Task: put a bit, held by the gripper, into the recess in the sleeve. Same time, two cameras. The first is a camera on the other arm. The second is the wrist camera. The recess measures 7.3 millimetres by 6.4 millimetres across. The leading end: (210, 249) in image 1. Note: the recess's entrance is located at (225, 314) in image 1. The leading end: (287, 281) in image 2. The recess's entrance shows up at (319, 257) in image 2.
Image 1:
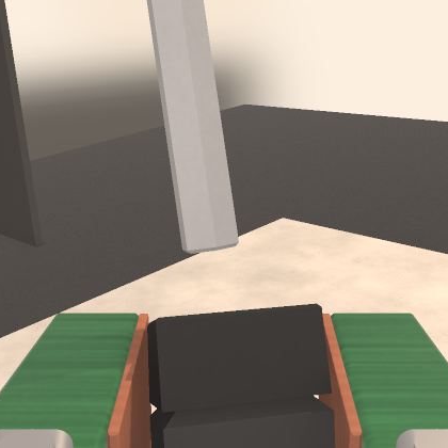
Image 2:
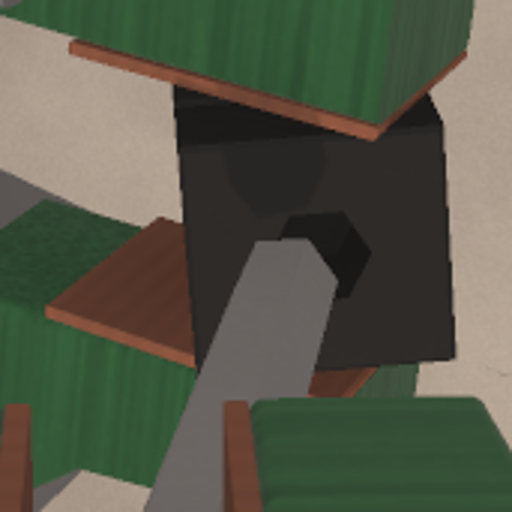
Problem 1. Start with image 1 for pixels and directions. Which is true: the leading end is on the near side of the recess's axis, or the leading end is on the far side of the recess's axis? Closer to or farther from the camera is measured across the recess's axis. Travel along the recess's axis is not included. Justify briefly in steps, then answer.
Image 1: leading end at (210, 249), recess at (225, 314)
Image 2: leading end at (287, 281), recess at (319, 257)
Let g be the gap along the axis, d the offset away from image 1's camera, and s the offset to the right in image 1
s ≈ -1.0 mm
In image 1 it looks 7.3 mm out along the axis: 1.0 g - 0.03 d = 7.3
In image 2 it looks -2.4 mm across the axis (right is positive): 0.95 d - 0.32 s = -2.4
Solving: g = 7.2 mm, d = -2.9 mm
Answer: near side

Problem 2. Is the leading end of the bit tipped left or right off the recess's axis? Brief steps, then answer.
Leading end at (210, 249)
20 mm back along its center line: (185, 73)
If it were straight, that would be at (196, 80)
The difference has a component of 9.8 px left
At about 8.69 px/mm, that's 9.8 / 8.69 = 1.1 mm
Its back end leans asin(1.1 / 20) = 3° that way, so its leading end points right
Answer: right

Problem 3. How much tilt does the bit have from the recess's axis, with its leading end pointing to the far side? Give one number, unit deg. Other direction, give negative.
11

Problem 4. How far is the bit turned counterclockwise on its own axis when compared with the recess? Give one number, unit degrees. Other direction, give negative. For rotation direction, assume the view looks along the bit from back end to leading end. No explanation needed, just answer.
2

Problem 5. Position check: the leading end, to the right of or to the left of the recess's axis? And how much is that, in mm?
left, 1.0 mm
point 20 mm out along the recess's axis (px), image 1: (210, 144)
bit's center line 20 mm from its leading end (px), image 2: (249, 392)
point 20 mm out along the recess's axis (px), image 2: (349, 382)
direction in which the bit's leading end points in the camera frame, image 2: [0.16, -0.16, 0.97]
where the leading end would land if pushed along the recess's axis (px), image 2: (279, 241)
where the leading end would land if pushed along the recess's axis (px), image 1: (216, 314)

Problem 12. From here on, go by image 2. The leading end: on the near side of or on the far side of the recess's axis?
near side

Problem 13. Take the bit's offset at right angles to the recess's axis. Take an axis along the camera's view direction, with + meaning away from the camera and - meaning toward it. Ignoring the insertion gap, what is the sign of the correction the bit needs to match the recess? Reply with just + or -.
+
